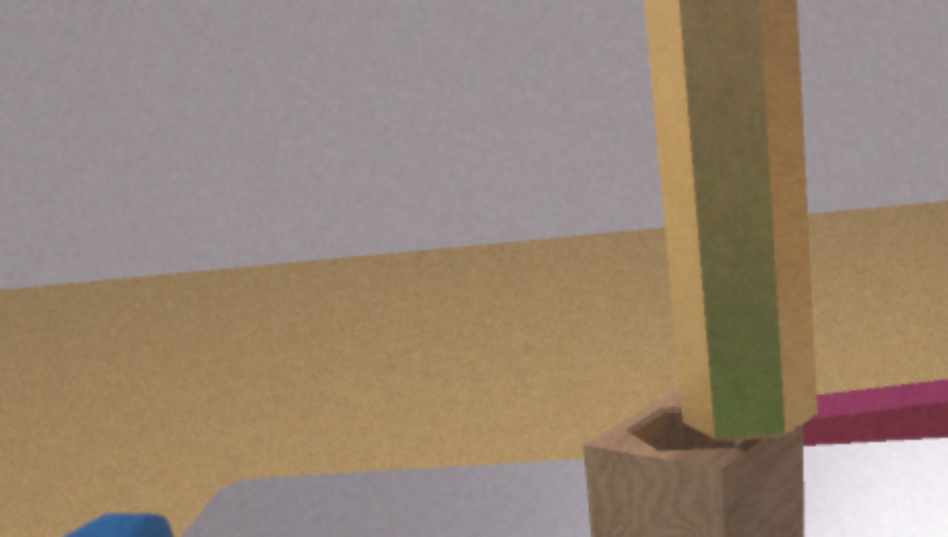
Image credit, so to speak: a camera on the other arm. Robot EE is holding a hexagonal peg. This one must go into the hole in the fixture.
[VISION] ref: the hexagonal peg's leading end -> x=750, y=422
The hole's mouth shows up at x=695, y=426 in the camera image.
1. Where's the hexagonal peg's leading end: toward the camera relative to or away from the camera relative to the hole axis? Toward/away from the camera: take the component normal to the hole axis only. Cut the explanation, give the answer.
toward

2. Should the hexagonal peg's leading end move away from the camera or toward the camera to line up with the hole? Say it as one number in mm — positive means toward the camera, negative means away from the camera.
-6.2

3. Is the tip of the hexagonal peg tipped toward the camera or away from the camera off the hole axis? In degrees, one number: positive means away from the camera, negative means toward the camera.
-3
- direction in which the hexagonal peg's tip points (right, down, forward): [0.09, 0.93, 0.36]
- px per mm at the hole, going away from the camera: 1.6
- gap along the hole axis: 2.7 mm
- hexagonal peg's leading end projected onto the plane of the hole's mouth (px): x=750, y=434
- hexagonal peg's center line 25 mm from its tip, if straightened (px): x=746, y=305
